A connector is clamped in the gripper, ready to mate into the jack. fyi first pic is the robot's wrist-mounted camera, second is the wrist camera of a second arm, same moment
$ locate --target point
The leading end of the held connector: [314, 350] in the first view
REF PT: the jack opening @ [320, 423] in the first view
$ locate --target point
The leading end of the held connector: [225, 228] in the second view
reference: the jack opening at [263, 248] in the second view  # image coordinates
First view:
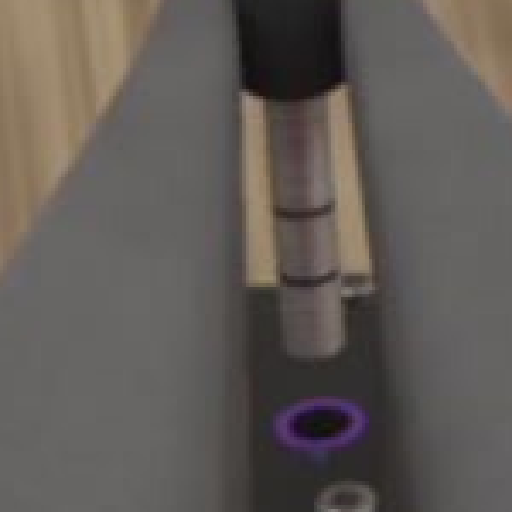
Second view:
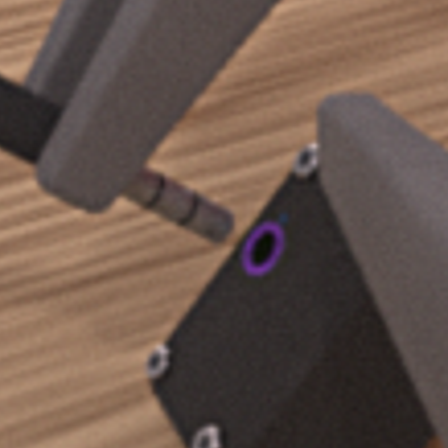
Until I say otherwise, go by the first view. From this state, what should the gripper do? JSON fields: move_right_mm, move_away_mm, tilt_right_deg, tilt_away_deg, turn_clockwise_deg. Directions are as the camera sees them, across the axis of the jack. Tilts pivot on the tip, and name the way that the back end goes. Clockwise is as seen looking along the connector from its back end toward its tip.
{"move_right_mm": -0.1, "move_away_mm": 0.1, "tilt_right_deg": 0, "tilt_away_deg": 0, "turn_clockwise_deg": 0}
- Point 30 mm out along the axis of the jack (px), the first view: [298, 164]
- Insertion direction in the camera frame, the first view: [0.04, 0.93, 0.36]
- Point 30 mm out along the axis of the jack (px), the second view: [129, 180]
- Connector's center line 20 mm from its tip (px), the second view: [135, 181]
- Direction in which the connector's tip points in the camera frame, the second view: [0.73, 0.39, 0.57]
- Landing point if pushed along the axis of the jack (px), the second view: [263, 247]
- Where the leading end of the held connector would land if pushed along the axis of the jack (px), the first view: [321, 424]
